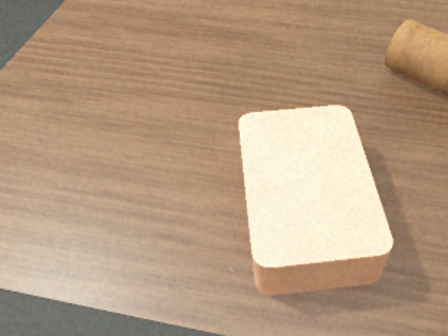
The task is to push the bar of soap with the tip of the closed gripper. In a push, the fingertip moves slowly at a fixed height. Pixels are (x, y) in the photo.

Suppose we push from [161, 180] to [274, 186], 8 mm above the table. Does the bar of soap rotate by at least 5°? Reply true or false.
true
